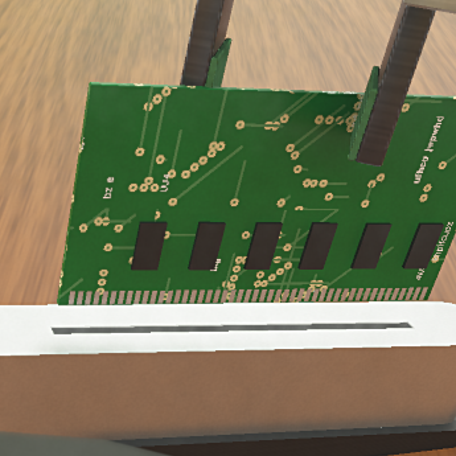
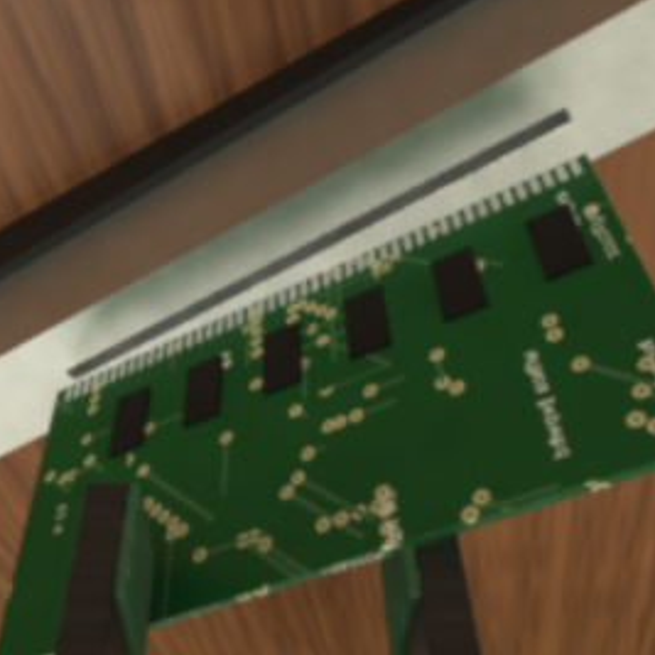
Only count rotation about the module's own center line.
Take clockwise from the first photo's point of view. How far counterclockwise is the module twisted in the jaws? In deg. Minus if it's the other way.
31

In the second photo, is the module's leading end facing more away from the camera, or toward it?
Away
